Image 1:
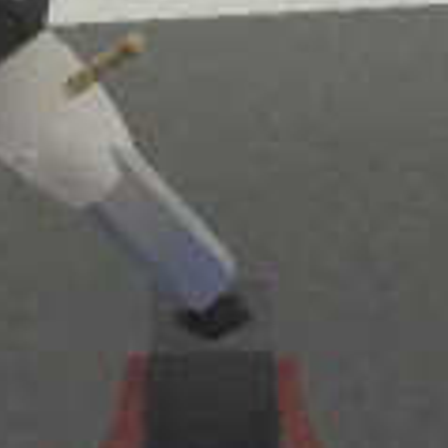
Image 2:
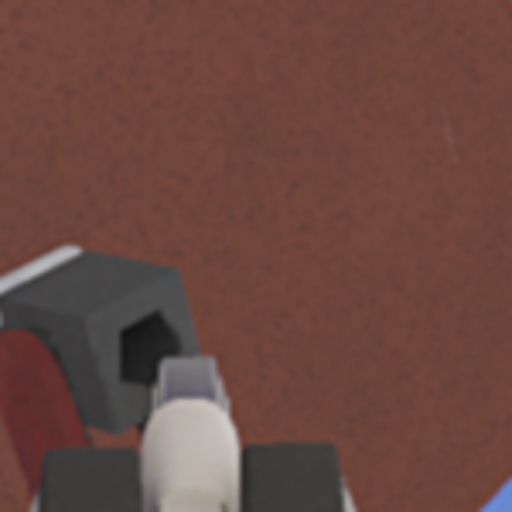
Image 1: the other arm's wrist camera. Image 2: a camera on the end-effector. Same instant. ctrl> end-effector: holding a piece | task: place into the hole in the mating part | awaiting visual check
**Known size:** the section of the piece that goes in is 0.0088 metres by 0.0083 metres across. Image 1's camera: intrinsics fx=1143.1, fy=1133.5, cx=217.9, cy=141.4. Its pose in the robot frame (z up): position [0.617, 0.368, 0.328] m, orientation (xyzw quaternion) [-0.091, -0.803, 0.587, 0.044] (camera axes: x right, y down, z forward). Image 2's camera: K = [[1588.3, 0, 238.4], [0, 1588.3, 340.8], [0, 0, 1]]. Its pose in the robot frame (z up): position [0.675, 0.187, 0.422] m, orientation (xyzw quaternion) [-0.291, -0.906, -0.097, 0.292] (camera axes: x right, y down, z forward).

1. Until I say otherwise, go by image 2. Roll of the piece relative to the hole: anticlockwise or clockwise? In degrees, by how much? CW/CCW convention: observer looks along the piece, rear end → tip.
clockwise, 13 deg
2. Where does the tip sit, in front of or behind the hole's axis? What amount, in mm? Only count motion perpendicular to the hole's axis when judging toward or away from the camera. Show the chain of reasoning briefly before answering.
Image 2: tip at (188, 387), hole at (150, 352)
Image 1: tip at (210, 286), hole at (211, 312)
Let g be the gap along the axis, d the offset away from image 2's camera, and s the offset downward in image 2
s ≈ 2.7 mm
In image 2 it looks 5.3 mm out along the axis: 0.65 g + 0.76 d - 0.01 s = 5.3
In image 1 it looks 2.9 mm out along the axis: 0.8 g - 0.37 d - 0.48 s = 2.9
Solving: g = 6.1 mm, d = 1.8 mm
=> behind, 1.8 mm
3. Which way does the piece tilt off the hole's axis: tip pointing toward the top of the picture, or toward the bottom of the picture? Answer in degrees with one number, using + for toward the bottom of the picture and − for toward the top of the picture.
-18
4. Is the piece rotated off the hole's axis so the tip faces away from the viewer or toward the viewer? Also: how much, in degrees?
away, 36 deg
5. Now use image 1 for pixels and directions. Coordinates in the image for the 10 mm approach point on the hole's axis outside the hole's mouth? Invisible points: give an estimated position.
(211, 242)
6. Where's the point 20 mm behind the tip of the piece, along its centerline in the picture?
(92, 163)
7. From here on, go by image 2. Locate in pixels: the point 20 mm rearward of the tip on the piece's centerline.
(190, 453)
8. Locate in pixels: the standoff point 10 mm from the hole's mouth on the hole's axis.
(206, 367)
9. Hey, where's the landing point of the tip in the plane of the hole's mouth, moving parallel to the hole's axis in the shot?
(155, 377)
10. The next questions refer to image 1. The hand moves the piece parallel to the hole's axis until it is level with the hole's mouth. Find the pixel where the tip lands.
(210, 328)
